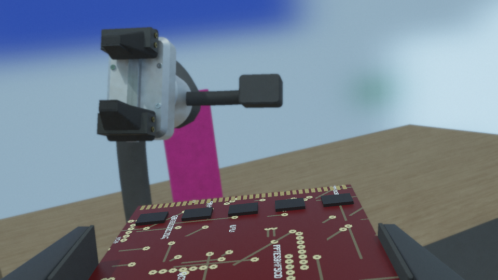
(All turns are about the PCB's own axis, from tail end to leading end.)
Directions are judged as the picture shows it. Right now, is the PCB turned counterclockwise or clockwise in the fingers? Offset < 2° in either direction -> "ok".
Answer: counterclockwise
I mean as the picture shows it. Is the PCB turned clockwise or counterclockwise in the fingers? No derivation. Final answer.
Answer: counterclockwise
